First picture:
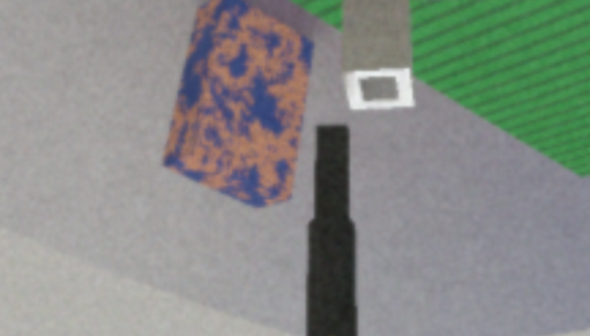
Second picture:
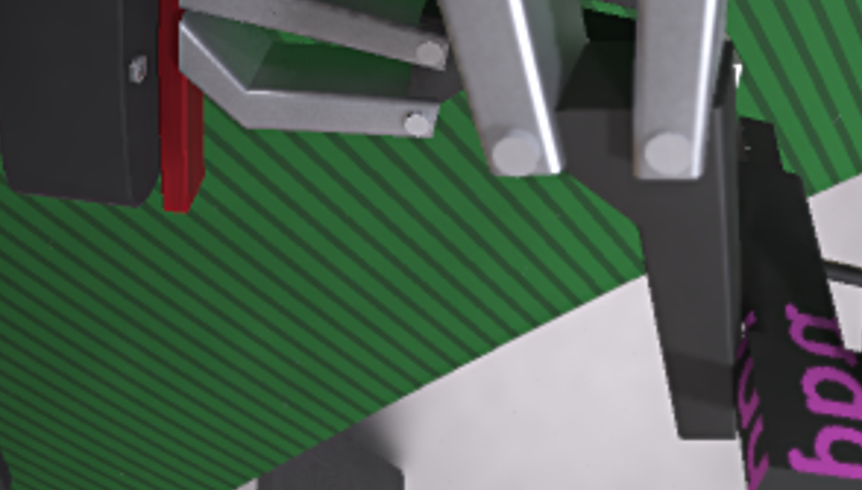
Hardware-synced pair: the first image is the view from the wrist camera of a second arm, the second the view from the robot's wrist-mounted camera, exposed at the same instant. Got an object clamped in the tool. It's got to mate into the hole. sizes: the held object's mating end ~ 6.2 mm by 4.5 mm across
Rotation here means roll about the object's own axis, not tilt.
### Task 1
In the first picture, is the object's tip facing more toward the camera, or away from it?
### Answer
away
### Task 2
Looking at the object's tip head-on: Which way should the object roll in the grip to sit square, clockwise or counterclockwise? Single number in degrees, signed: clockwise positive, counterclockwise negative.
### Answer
21
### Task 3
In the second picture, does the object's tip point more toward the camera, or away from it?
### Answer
away
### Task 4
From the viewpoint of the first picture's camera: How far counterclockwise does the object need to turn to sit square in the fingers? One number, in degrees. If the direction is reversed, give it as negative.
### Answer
21
